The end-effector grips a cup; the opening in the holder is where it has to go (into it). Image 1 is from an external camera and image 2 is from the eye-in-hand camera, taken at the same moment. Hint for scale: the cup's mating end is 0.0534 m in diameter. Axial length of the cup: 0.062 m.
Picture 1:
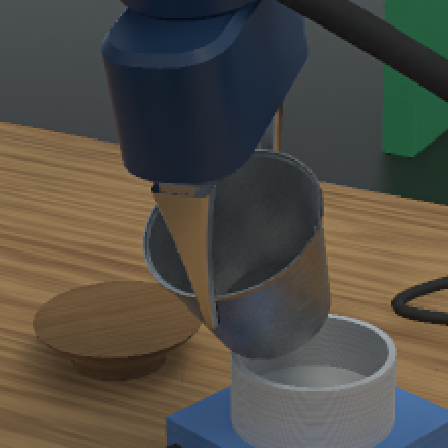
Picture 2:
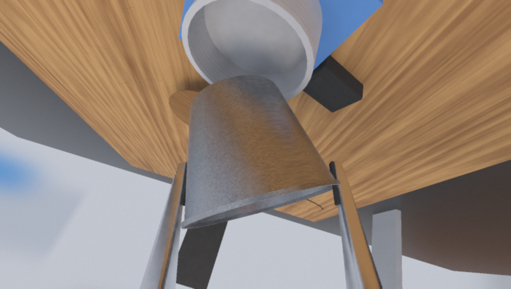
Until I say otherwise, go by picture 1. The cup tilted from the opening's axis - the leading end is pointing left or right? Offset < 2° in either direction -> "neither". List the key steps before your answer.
Leading end at (273, 308)
50 mm back along its center line: (239, 237)
If it were straight, that would be at (273, 203)
The difference has a component of 32.5 px left
At about 2.31 px/mm, that's 32.5 / 2.31 = 14.1 mm
Its back end leans asin(14.1 / 50) = 16° that way, so its leading end points right
=> right
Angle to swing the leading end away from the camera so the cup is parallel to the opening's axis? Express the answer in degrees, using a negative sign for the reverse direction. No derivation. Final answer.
-26
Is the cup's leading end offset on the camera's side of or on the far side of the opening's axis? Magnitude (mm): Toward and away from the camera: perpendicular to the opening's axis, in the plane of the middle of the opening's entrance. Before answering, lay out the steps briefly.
Picture 1: leading end at (273, 308), opening at (313, 350)
Picture 2: leading end at (235, 104), opening at (245, 61)
Let g be the gap along the axis, d the offset away from picture 1's camera, and s the offset to the right in picture 1
s ≈ -18.1 mm
In picture 1 it looks 17.8 mm out along the axis: 0.89 g + 0.46 d + 0.01 s = 17.8
In picture 2 it looks 4.1 mm across the axis (right is positive): -0.79 d - 0.62 s = 4.1
Solving: g = 15.5 mm, d = 9.0 mm
=> far side, 9.0 mm
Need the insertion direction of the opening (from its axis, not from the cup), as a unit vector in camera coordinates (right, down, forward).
[-0.01, 0.98, 0.22]
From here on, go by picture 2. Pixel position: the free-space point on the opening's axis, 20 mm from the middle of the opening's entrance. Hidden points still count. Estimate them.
(234, 88)
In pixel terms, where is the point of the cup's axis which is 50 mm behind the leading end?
(257, 185)
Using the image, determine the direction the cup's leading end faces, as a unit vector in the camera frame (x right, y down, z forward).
[-0.25, -0.91, 0.33]
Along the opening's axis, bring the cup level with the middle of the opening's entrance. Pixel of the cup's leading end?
(243, 85)
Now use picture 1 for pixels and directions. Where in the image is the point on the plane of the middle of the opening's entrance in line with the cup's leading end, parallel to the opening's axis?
(273, 340)
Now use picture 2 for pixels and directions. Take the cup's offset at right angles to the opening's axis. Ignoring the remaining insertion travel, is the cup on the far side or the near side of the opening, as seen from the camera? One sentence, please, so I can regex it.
It is on the far side.
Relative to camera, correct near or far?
Near
